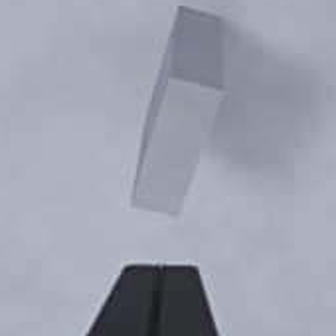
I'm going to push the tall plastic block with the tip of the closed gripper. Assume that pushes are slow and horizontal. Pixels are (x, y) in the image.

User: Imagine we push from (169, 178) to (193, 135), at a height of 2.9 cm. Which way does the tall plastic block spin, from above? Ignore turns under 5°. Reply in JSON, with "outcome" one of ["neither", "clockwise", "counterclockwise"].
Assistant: {"outcome": "counterclockwise"}
